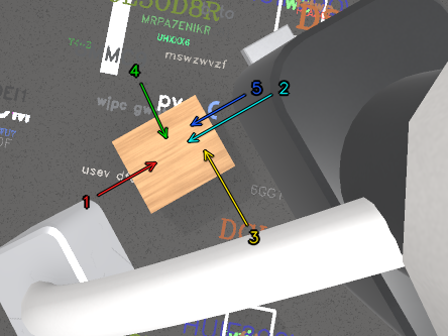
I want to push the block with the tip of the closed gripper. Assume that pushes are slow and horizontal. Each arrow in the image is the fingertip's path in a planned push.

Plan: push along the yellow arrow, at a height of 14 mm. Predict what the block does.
It slides, and turns counterclockwise by about 25° (seen from above).
